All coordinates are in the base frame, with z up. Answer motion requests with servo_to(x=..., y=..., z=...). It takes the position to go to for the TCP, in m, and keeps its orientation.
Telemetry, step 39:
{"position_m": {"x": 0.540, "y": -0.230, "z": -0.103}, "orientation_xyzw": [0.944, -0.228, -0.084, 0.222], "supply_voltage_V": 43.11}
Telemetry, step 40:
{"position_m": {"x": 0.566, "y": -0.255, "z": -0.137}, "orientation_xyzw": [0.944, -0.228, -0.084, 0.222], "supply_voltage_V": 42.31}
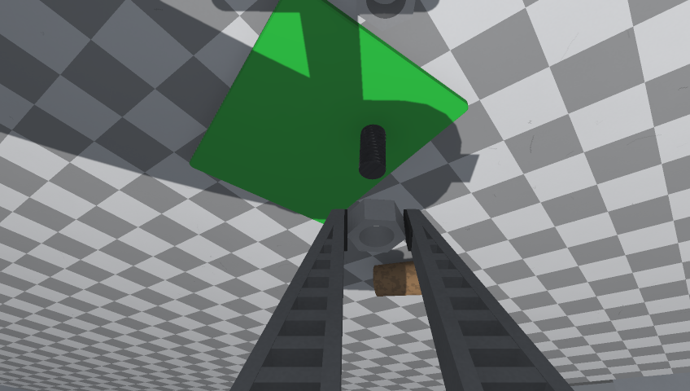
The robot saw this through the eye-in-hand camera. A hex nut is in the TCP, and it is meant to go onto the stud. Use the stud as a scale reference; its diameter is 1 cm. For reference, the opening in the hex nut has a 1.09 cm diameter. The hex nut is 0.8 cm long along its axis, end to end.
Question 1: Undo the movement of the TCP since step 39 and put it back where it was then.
servo_to(x=0.540, y=-0.230, z=-0.103)

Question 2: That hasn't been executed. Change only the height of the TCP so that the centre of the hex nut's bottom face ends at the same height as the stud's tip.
servo_to(x=0.566, y=-0.255, z=-0.157)
